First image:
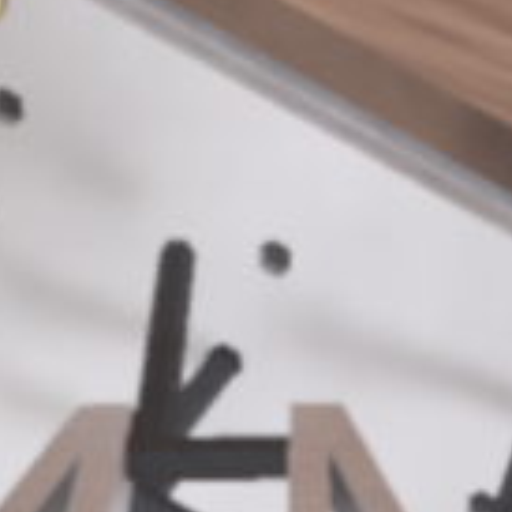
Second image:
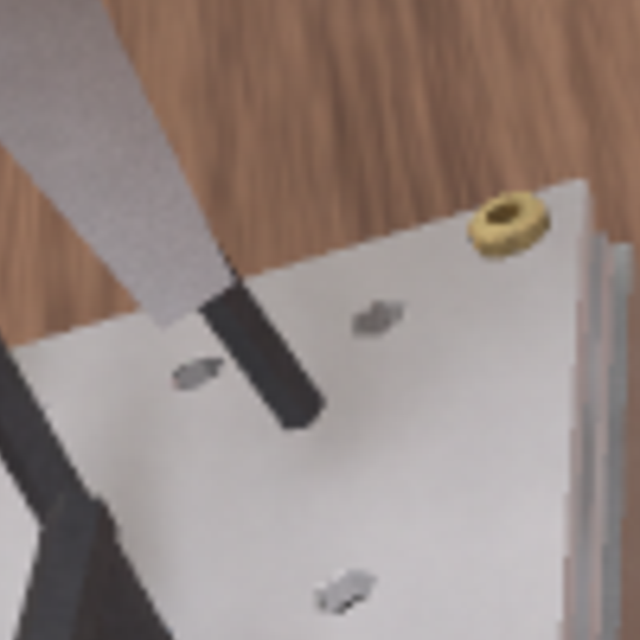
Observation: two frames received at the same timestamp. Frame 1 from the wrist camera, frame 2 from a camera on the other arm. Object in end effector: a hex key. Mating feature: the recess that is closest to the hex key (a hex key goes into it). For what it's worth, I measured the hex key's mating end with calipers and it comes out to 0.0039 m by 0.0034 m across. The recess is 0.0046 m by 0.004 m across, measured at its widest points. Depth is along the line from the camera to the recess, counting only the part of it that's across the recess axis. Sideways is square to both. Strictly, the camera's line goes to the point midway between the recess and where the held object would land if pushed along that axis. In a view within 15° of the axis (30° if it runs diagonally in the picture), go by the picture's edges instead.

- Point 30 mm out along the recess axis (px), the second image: (145, 196)
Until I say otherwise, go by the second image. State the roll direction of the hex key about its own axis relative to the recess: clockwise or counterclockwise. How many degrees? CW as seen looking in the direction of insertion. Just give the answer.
Counterclockwise, 24 degrees
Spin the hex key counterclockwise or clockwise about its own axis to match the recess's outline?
Clockwise
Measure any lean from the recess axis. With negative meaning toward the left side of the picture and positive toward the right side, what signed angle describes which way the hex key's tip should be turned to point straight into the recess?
-7°
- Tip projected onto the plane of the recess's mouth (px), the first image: (209, 220)
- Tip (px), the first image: (178, 251)
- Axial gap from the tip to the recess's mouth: 9.1 mm
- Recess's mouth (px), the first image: (273, 258)
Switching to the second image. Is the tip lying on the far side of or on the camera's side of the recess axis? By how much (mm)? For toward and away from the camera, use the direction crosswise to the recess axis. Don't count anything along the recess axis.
Far side, 7.7 mm
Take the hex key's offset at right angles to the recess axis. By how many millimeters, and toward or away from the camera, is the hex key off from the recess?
7.7 mm away from the camera.
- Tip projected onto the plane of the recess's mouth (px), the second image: (354, 519)
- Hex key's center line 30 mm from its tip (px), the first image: (154, 432)
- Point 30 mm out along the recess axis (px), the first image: (167, 382)
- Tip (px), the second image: (301, 409)
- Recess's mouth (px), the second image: (343, 590)
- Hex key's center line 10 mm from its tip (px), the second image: (235, 316)
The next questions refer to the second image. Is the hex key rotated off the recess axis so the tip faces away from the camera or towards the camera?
Away
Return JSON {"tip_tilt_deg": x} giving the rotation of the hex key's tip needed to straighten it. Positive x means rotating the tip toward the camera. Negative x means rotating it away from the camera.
{"tip_tilt_deg": 19}
